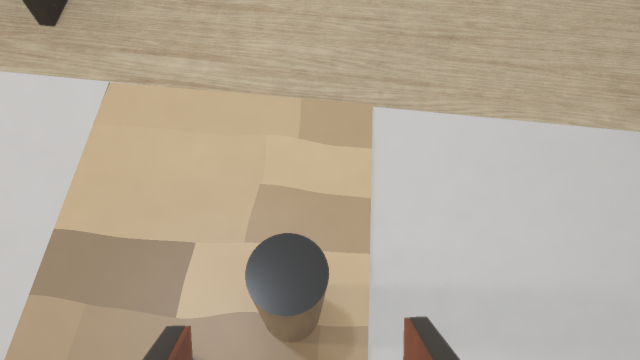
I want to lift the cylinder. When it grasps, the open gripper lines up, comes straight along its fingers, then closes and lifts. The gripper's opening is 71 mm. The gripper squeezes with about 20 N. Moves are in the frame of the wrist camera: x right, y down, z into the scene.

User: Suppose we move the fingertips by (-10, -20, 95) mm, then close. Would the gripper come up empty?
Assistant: No
